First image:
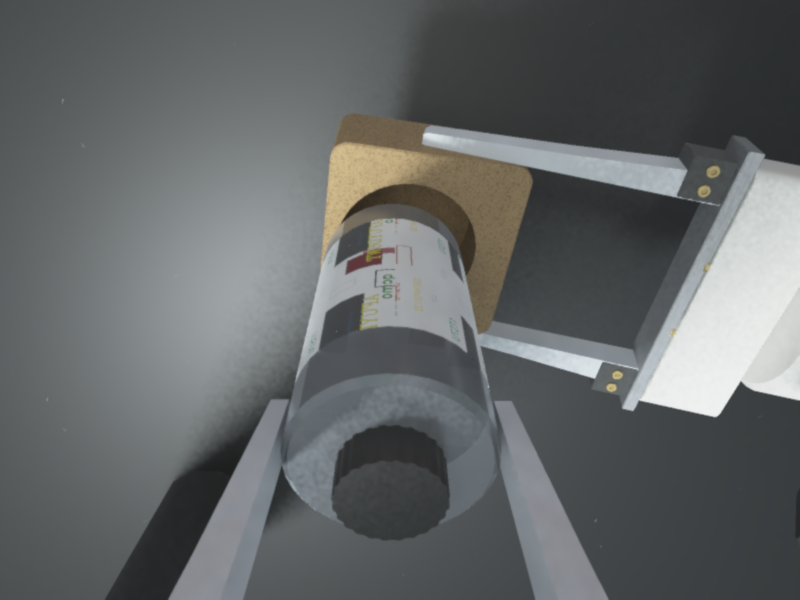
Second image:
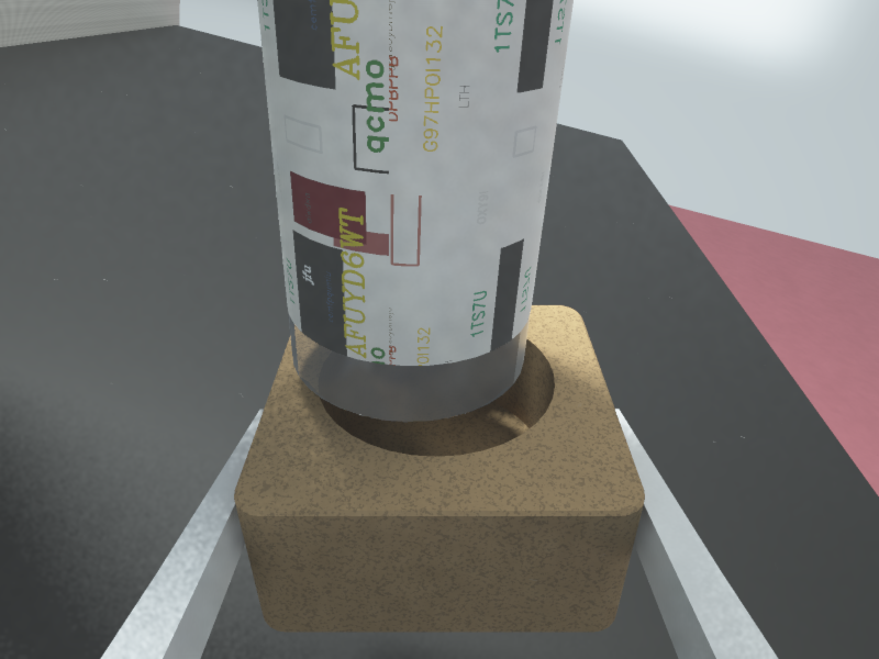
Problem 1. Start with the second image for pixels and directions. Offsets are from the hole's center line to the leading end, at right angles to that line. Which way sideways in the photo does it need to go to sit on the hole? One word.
right

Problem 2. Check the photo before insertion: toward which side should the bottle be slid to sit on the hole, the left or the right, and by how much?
The right, 7.0 mm

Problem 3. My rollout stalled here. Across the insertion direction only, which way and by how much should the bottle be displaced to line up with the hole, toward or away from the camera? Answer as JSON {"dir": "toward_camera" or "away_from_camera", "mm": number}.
{"dir": "toward_camera", "mm": 4.9}

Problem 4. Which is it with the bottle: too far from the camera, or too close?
Too far from the camera, 4.9 mm.

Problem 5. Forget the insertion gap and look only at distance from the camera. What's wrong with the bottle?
Too far from the camera.

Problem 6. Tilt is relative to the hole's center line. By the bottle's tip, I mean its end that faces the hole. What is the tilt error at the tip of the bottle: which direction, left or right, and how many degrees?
Left, 2°

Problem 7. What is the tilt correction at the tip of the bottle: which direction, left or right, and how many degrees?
Right, 2°
